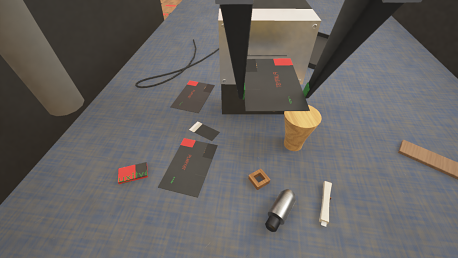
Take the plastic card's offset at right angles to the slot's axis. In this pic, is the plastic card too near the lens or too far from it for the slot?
Too near
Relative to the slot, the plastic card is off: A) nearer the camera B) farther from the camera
A
